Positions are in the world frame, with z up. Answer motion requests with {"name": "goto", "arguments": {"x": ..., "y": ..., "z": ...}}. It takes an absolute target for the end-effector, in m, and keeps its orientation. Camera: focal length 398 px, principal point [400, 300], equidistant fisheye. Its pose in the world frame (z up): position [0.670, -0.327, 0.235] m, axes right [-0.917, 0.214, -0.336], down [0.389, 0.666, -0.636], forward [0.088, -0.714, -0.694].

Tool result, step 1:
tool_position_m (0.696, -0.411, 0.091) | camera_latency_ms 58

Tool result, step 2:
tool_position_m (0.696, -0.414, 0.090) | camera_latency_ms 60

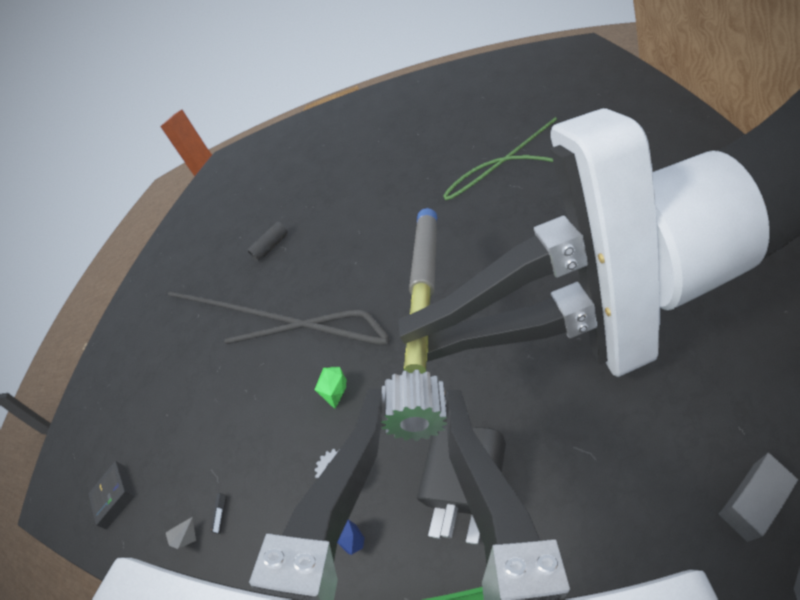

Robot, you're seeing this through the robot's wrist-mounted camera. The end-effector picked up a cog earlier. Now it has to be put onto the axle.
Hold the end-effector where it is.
{"name": "goto", "arguments": {"x": 0.696, "y": -0.414, "z": 0.090}}
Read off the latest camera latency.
60 ms
